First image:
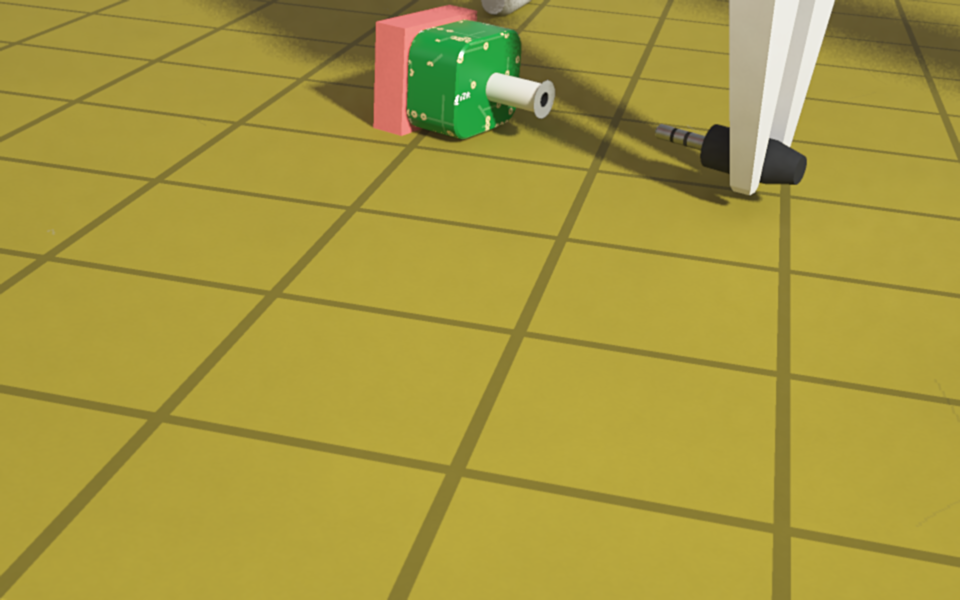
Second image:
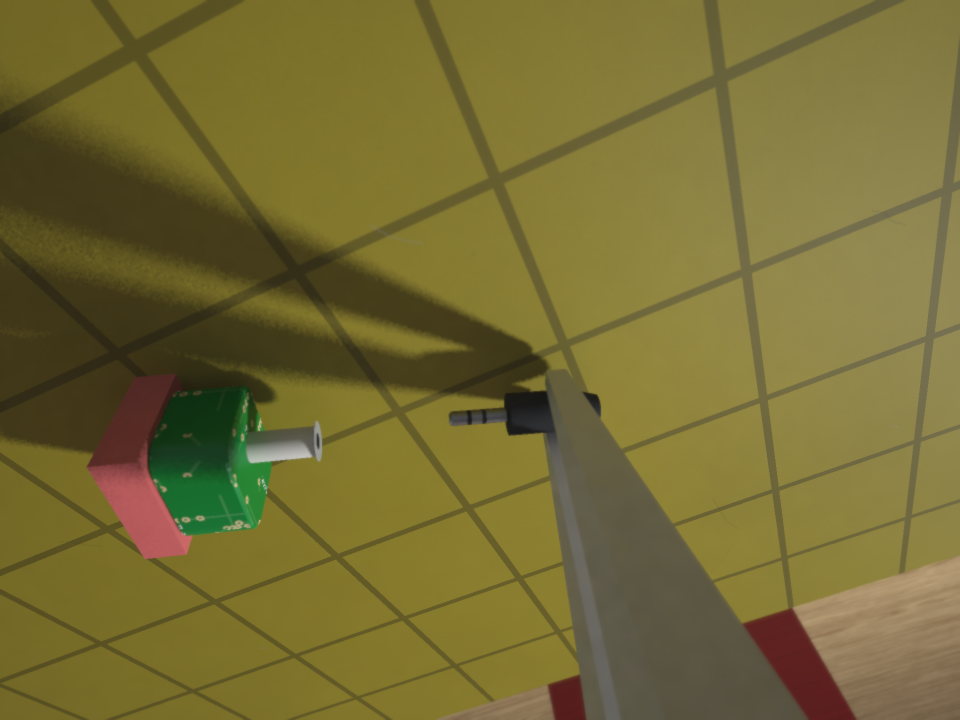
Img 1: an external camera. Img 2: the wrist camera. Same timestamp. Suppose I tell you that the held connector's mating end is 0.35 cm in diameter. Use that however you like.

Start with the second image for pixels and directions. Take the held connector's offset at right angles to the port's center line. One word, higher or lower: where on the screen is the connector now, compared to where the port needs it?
higher
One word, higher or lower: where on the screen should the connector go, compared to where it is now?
lower
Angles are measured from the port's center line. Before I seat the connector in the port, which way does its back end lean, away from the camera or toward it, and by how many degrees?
Away from the camera, by 2 degrees.
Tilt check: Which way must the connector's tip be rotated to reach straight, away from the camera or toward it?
The tip must be rotated 2° away from the camera.
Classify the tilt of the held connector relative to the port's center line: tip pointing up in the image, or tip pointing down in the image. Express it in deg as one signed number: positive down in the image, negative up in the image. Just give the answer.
-1
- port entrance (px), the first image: (544, 99)
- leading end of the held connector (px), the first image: (657, 130)
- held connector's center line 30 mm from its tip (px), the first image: (775, 163)
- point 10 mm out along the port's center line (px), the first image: (579, 108)
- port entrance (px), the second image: (317, 441)
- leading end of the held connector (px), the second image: (449, 419)
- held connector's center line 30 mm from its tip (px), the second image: (572, 409)
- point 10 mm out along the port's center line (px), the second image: (361, 436)
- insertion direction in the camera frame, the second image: [-0.99, 0.08, -0.09]
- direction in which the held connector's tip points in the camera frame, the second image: [-0.99, 0.07, -0.12]
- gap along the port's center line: 30.6 mm
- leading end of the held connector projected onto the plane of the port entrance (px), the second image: (316, 431)
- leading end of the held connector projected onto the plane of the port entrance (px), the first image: (547, 103)
